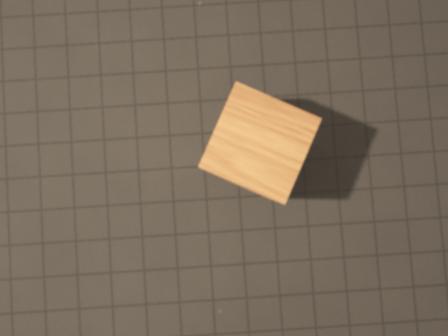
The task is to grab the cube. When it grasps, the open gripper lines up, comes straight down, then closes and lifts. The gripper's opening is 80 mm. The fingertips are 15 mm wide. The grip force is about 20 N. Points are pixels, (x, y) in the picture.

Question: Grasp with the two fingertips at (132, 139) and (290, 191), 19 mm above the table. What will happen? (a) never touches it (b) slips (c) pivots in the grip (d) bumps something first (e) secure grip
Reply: e
